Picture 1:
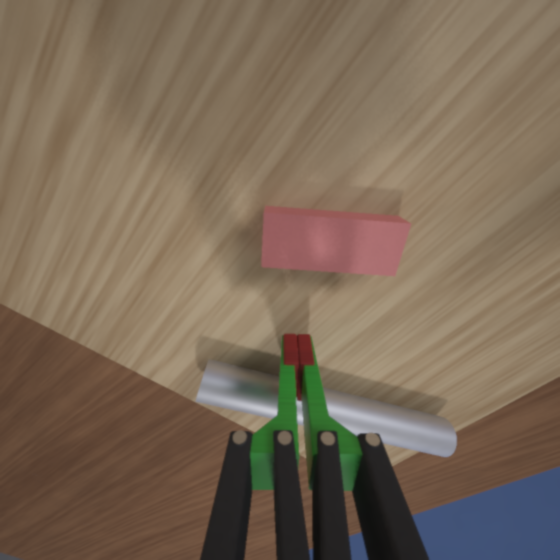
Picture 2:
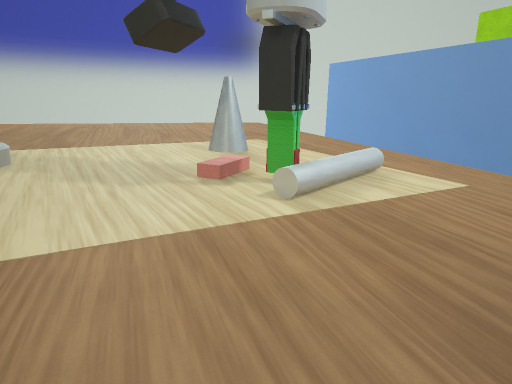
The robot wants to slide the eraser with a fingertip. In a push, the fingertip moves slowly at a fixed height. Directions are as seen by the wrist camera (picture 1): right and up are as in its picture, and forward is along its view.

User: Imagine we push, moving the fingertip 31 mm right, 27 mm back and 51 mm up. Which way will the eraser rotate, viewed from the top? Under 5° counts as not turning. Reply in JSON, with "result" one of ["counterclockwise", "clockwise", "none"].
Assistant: {"result": "counterclockwise"}
